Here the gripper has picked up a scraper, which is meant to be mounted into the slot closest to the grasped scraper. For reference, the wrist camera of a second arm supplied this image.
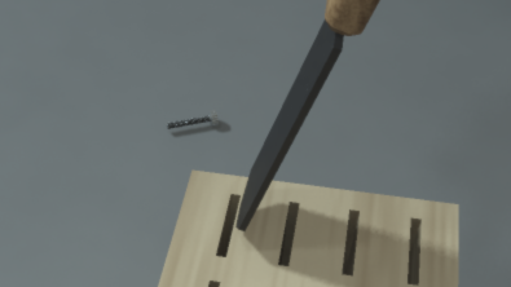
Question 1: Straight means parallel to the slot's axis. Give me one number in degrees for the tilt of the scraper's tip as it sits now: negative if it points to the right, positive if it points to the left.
+17°

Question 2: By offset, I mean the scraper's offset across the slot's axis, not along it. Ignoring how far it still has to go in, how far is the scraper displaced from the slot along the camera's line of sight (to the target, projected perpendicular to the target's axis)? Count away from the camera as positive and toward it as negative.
+2 mm

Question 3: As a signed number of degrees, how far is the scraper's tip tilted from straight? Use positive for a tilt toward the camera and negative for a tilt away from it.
-2°

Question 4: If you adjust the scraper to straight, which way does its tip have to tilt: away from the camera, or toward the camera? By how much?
Toward the camera, 2 degrees

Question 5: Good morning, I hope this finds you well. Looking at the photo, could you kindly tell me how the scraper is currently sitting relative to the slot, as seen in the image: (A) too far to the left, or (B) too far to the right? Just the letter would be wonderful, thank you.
B

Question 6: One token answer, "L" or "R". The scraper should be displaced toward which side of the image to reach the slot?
L

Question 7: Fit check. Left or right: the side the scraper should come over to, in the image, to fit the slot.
Left
